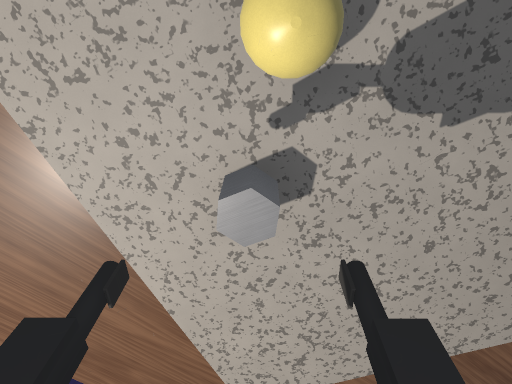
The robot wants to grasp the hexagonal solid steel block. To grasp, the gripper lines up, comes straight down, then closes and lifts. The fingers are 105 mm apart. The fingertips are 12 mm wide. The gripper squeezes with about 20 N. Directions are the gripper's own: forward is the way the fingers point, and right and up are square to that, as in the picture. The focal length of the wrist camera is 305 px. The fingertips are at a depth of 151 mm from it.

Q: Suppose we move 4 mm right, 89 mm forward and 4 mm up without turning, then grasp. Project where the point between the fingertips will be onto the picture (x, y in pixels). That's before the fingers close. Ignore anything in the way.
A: (248, 183)

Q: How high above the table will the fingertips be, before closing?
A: 28 mm

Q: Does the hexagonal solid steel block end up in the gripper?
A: No
